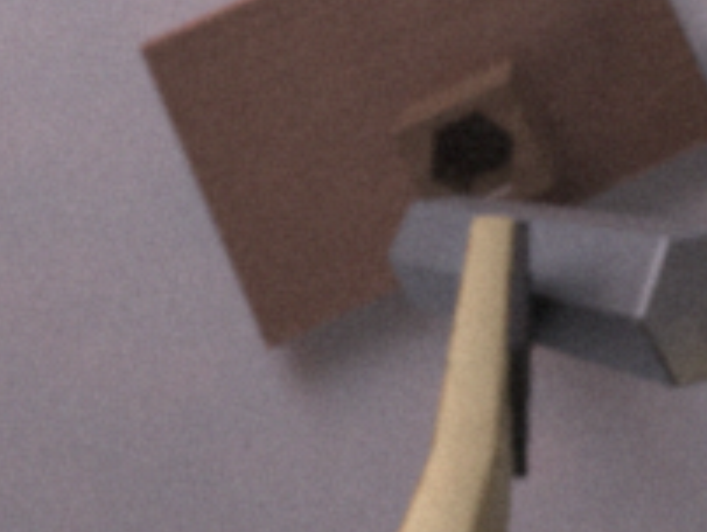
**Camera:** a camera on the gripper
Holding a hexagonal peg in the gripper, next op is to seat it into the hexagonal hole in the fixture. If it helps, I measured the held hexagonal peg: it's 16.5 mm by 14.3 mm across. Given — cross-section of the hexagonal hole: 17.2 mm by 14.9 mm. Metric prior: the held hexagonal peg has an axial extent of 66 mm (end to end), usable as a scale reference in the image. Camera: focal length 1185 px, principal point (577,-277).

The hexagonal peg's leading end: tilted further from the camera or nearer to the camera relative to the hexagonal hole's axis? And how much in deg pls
23° further
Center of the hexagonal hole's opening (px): (472,158)
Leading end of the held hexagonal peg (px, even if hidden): (437,250)
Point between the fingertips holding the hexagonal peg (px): (631,283)
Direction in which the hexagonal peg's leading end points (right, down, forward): [-0.51, 0.27, 0.81]
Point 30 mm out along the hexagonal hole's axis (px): (456,213)
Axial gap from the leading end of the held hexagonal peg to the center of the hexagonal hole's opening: 43.4 mm
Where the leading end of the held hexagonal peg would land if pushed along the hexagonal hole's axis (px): (465,164)
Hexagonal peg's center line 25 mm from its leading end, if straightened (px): (415,322)
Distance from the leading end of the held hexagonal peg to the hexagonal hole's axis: 1.7 mm
